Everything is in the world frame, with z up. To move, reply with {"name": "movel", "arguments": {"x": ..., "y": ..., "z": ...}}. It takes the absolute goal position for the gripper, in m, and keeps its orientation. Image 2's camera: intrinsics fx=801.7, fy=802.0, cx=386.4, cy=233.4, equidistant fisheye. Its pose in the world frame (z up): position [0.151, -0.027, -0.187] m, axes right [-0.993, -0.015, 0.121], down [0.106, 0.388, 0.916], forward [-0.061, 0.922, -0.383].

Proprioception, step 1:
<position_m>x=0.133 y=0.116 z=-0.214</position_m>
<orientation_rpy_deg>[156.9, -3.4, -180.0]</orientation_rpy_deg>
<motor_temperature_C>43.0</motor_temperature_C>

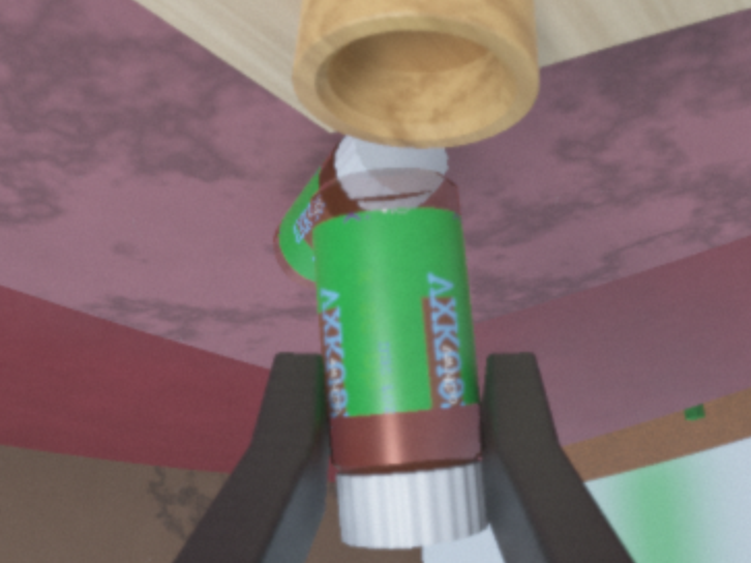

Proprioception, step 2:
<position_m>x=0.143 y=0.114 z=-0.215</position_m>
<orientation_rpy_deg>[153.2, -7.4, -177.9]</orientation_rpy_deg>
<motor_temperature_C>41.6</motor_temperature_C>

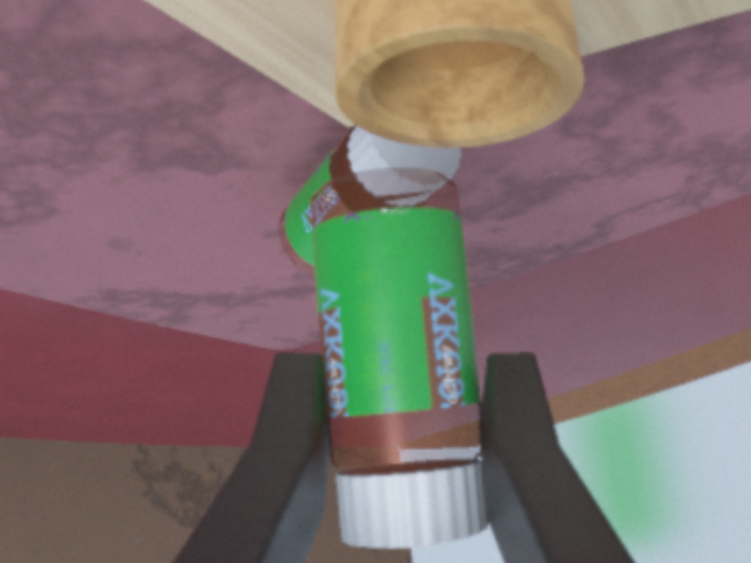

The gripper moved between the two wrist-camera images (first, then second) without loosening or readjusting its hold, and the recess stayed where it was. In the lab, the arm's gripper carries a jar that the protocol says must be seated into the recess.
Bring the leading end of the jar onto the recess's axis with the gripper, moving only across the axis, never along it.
{"name": "movel", "arguments": {"x": 0.130, "y": 0.095, "z": -0.213}}
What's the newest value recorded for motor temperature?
41.6 C
